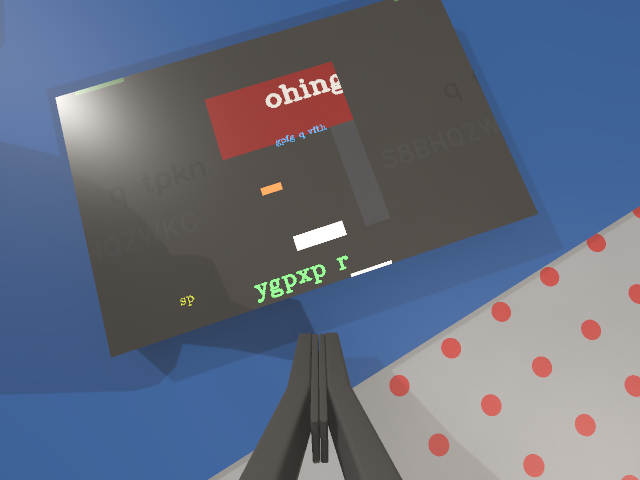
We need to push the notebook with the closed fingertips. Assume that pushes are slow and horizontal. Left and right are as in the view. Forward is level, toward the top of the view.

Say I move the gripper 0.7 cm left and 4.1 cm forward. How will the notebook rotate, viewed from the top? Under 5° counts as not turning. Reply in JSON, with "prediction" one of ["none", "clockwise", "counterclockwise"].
{"prediction": "none"}

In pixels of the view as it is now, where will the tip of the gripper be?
(298, 230)

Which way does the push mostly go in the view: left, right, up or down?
up

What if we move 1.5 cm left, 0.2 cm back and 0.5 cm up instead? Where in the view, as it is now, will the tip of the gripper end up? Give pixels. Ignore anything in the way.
(270, 362)

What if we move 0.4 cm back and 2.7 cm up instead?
(318, 397)

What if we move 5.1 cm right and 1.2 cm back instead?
(475, 391)
